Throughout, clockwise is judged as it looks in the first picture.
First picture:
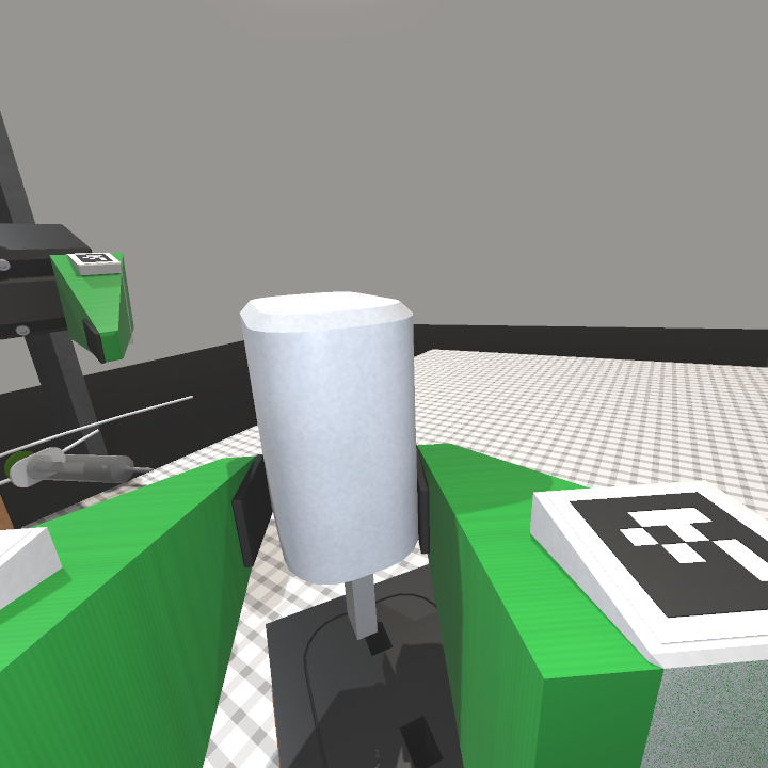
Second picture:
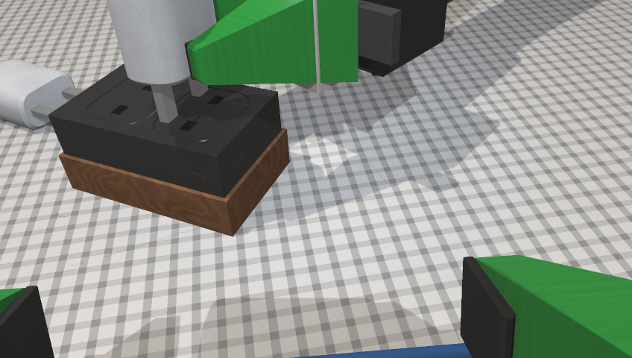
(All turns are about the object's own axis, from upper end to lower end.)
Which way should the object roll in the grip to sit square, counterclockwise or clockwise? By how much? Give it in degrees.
clockwise, 20°
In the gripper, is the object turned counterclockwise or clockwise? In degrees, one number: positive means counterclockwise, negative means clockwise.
20
